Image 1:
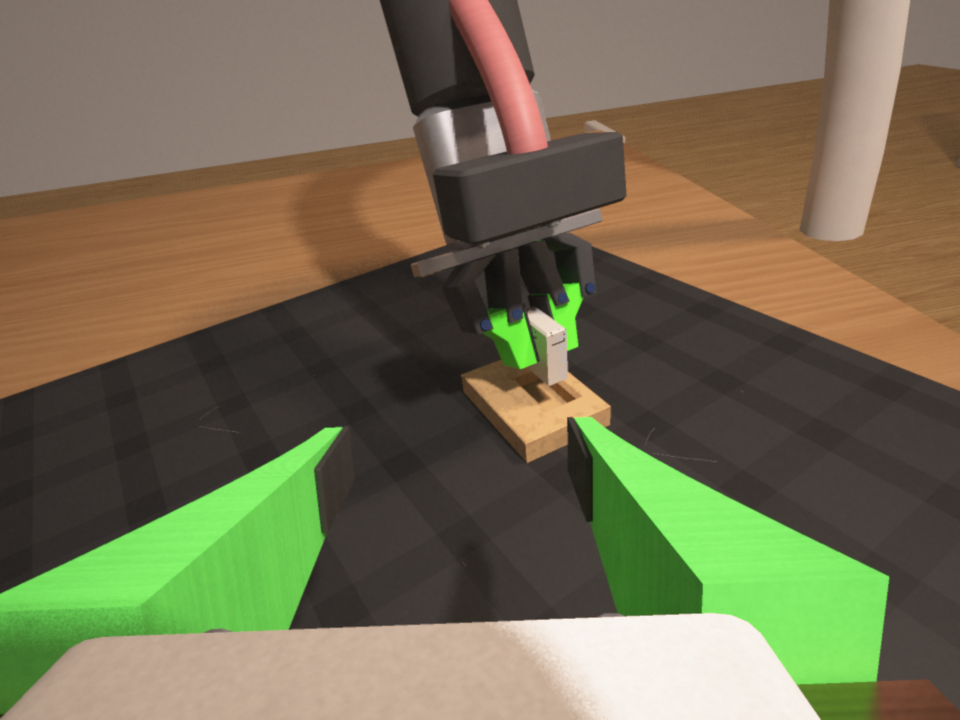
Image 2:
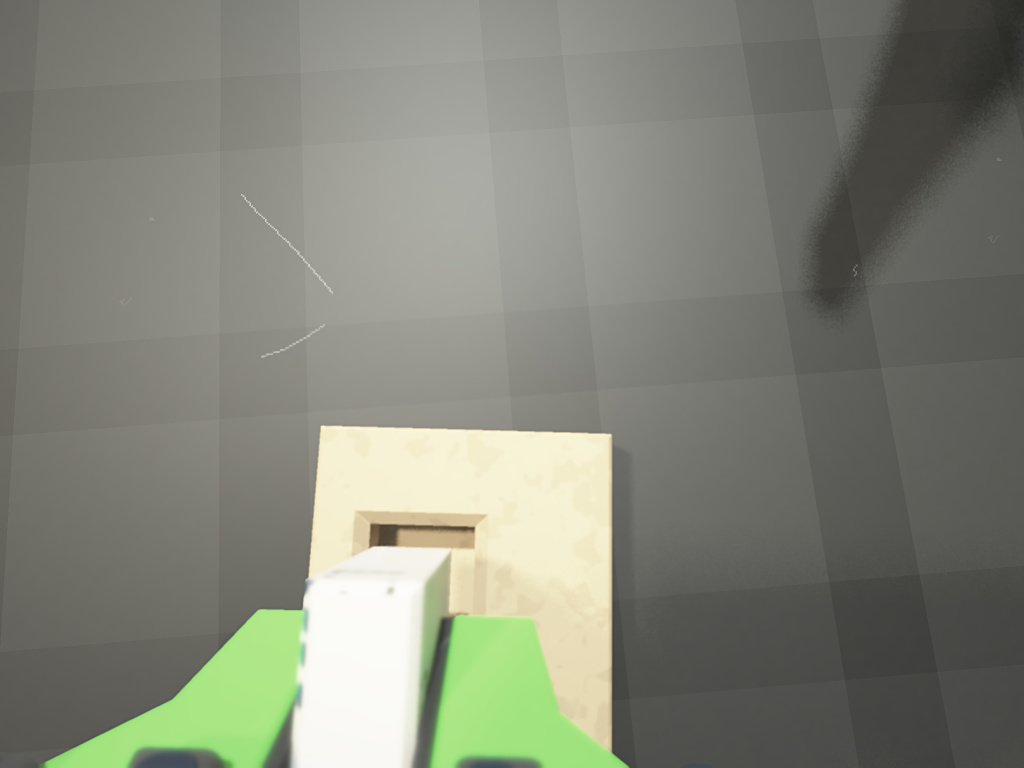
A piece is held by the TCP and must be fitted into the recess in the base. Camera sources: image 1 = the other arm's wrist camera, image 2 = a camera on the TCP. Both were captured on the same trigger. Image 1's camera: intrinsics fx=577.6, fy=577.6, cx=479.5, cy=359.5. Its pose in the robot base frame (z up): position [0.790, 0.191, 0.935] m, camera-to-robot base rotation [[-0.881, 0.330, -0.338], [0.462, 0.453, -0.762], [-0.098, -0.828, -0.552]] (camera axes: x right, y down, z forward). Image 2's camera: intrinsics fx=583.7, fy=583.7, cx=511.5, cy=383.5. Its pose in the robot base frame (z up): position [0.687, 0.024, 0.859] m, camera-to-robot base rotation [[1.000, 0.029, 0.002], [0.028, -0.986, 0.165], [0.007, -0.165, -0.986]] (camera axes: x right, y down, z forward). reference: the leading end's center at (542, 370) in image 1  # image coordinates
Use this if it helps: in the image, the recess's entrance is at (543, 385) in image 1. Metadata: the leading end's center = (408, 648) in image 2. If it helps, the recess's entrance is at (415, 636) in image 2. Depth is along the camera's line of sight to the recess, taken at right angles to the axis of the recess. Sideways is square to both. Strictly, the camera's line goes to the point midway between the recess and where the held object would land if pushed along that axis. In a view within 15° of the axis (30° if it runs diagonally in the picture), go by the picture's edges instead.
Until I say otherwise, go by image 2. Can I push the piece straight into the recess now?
Yes. It's lined up and straight, so push it straight in.
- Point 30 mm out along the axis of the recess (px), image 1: (540, 331)
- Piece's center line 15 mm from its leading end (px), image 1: (541, 343)
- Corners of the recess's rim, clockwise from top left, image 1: (512, 375), (540, 364), (576, 395), (547, 408)
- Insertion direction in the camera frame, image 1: [0.10, 0.83, 0.55]
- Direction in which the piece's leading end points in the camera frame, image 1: [0.10, 0.83, 0.55]
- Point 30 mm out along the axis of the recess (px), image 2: (364, 721)
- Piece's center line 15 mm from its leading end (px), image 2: (383, 689)
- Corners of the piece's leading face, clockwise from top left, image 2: (381, 553), (445, 555), (436, 748), (369, 746)
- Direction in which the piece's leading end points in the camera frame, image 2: [-0.01, 0.16, 0.99]
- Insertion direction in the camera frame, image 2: [-0.01, 0.16, 0.99]
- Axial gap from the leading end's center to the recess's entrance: 9.2 mm
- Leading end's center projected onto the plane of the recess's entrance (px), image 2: (419, 630)
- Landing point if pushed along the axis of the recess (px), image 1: (543, 386)

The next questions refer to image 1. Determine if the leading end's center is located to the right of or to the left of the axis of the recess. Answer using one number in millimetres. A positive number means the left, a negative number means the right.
0.0

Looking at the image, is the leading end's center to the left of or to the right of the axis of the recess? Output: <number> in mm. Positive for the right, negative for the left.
0.0
